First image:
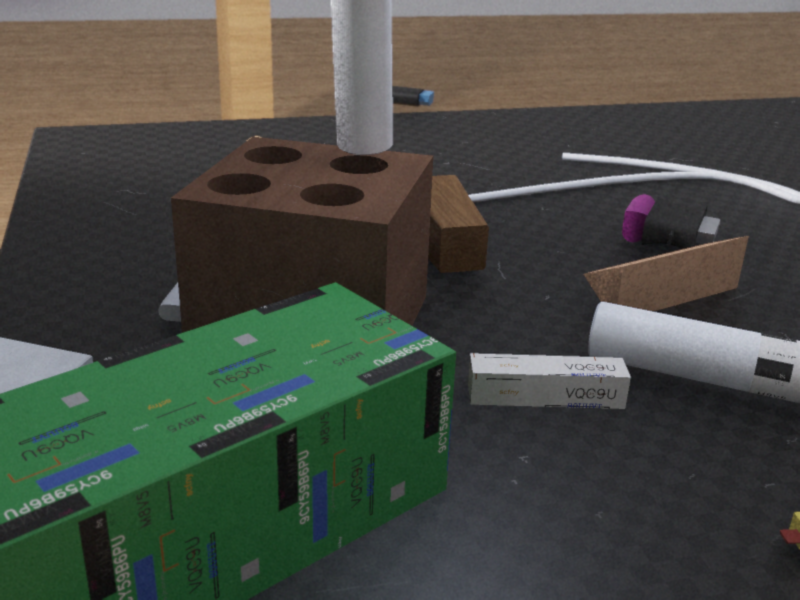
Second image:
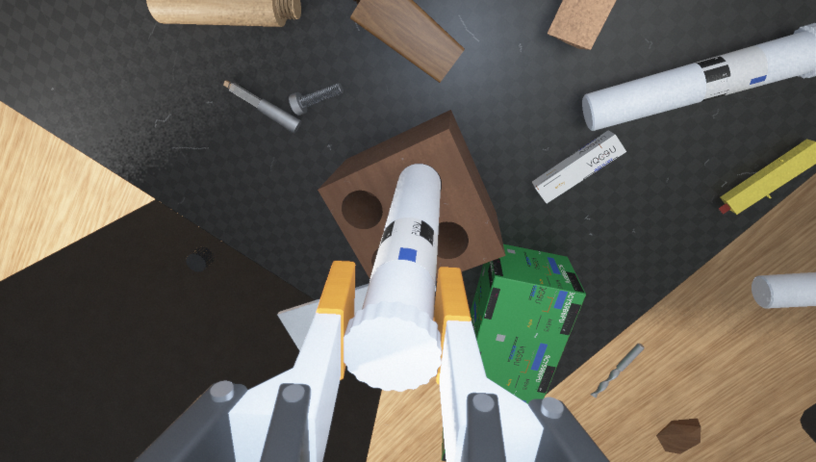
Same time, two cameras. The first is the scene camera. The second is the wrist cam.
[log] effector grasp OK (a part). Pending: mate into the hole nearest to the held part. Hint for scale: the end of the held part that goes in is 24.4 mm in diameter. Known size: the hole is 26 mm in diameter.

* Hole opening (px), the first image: (358, 164)
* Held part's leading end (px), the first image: (365, 145)
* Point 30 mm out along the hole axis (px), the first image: (359, 97)
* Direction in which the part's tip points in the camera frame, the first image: [0.00, 0.86, 0.52]
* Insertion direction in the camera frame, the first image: [-0.04, 0.89, 0.45]
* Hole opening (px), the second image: (420, 184)
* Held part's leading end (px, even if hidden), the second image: (419, 183)
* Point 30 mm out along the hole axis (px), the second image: (415, 202)
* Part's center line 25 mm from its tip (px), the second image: (416, 201)
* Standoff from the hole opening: 7.9 mm
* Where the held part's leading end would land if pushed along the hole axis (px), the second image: (420, 179)
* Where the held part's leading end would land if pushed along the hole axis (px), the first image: (364, 162)
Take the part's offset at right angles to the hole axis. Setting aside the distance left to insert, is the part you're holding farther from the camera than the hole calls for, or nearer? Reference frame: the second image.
Nearer
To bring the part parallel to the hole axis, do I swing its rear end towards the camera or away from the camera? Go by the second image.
Towards
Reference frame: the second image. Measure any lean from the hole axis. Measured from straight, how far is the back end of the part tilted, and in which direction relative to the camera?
4°, away from the camera
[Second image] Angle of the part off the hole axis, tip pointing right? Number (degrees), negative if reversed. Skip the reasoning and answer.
-2
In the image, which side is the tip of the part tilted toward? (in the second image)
Left
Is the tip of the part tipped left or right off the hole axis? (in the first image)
Right
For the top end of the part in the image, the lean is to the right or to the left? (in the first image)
left
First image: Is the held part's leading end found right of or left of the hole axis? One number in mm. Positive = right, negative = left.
2.5
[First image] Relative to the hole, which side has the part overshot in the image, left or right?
Right
